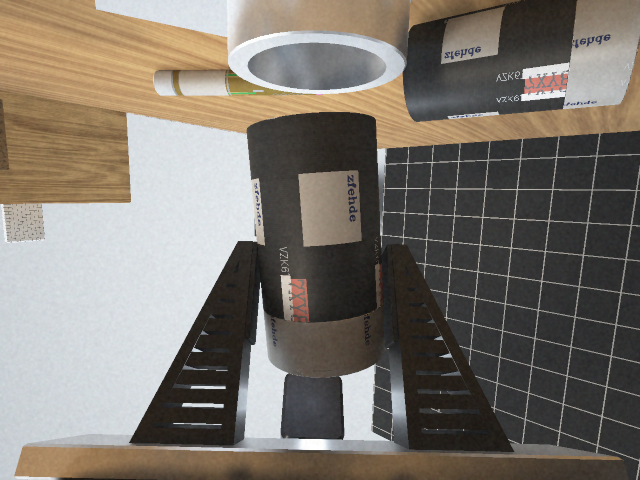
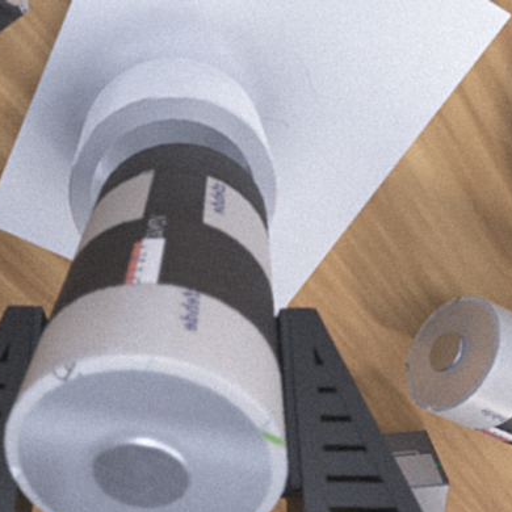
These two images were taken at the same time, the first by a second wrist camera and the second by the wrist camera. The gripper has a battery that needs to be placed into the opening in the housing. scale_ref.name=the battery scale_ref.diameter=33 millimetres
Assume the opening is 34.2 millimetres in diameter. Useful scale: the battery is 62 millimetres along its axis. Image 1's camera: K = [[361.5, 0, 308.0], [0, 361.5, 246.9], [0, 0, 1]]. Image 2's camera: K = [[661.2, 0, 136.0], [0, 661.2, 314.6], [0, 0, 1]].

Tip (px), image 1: (310, 125)

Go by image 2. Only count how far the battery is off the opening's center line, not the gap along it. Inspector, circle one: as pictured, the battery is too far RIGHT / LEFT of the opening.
Right

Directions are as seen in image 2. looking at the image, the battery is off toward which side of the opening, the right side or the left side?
the right side
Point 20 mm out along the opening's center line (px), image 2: (173, 247)
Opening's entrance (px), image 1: (316, 70)
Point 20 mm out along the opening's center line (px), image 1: (314, 152)
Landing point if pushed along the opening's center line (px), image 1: (311, 71)

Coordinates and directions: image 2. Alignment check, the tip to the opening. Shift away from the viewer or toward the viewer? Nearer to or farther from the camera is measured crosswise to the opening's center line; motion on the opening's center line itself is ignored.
Away

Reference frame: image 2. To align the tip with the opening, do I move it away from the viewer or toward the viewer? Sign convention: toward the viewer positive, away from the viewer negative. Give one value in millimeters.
-0.8
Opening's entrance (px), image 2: (172, 199)
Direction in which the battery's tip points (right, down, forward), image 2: [0.12, -0.57, 0.81]
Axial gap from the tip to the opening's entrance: 13.1 mm
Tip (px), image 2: (179, 225)
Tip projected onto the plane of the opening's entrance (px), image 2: (178, 195)

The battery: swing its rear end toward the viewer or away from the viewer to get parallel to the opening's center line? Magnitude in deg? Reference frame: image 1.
0.2 degrees toward

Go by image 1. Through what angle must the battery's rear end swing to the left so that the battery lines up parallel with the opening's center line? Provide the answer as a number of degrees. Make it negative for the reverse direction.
5.2
